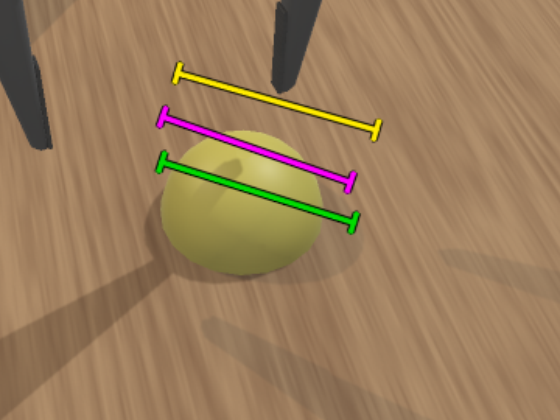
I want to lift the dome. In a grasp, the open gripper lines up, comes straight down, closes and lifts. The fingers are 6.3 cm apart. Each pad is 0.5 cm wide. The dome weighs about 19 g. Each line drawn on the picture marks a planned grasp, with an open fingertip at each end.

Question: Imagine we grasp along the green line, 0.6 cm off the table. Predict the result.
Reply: It's held firmly, and lifts cleanly.
